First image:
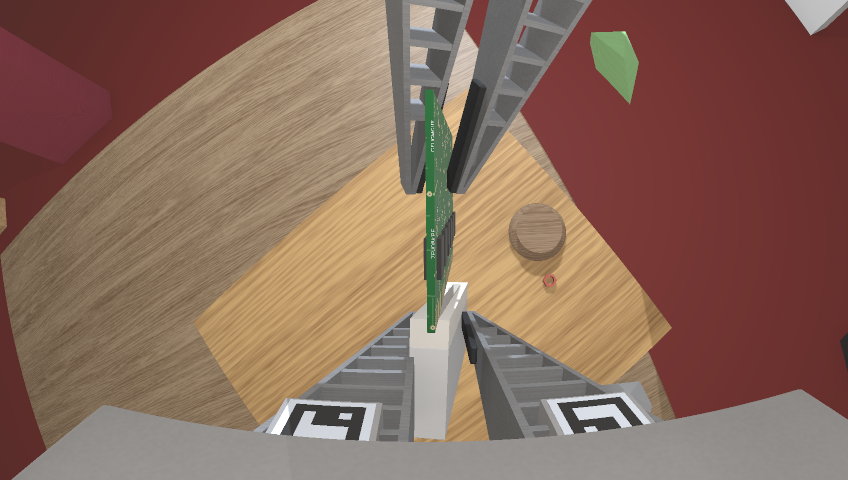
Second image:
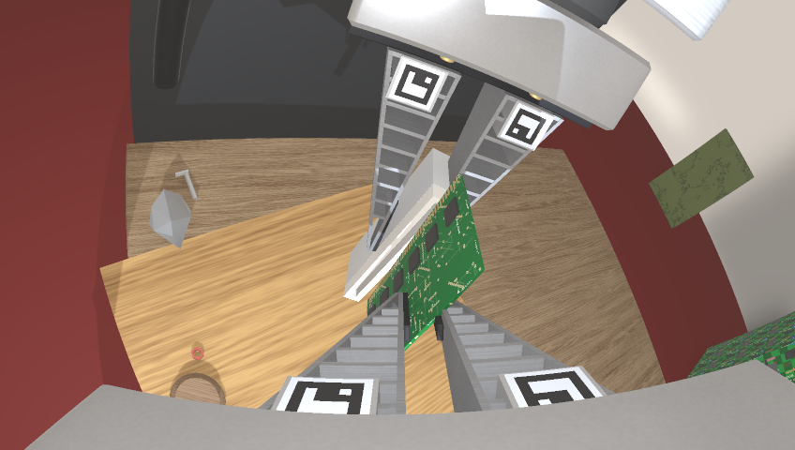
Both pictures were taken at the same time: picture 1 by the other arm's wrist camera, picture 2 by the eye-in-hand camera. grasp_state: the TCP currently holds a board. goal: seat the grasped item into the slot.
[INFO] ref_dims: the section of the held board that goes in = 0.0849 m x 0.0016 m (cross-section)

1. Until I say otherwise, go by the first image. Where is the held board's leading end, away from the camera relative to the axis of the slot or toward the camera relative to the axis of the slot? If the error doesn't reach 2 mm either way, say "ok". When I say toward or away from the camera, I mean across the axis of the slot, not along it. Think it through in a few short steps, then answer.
The first image: leading end at [444, 283], slot at [447, 295]
The second image: leading end at [408, 246], slot at [389, 258]
Let g be the gap along the axis, d the offset away from the first image's camera, and s the offset to the right in the first image
s ≈ -1.2 mm
In the first image it looks 3.4 mm out along the axis: 0.99 g + 0.13 d = 3.4
In the second image it looks -6.0 mm out along the axis: 0.81 g + 0.56 d - 0.19 s = -6.0
Solving: g = 6.0 mm, d = -19.9 mm
Answer: toward
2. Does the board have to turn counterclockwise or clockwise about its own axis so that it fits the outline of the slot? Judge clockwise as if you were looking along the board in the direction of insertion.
clockwise
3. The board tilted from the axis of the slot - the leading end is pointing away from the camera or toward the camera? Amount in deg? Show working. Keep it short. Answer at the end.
If it were straight, the board would be seen about 84° from end-on
It's seen about 76° from end-on
Its back end leans 84 - 76 = 8° toward the camera, so its leading end points away from the camera
Answer: away, 8°
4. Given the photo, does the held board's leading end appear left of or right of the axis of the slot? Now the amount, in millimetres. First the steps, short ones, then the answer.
Leading end at [444, 283], slot at [447, 295]
Gap along the axis ≈ 6.0 mm
Pushed straight in, it lands at [443, 303]
Its miss has a component of 3.8 px left
Scale that way ≈ 3.13 px/mm
Offset = 3.8 / 3.13 = 1.2 mm
Answer: left, 1.2 mm
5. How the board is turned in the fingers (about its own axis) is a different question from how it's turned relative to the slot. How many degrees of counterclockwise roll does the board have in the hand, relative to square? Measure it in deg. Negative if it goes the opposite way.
-27
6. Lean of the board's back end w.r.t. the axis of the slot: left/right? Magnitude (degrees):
left, 1°
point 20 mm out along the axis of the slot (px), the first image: [449, 236]
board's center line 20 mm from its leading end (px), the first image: [444, 215]
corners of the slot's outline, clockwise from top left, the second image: [434, 205], [440, 207], [356, 297], [351, 295]
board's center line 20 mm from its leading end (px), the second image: [410, 282]
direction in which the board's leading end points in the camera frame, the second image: [-0.02, -0.67, 0.74]
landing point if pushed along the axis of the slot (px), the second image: [408, 235]
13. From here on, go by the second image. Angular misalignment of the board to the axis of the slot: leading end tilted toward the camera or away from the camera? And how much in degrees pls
away, 7°
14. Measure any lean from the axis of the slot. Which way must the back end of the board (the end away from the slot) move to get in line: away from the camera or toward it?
Away from the camera
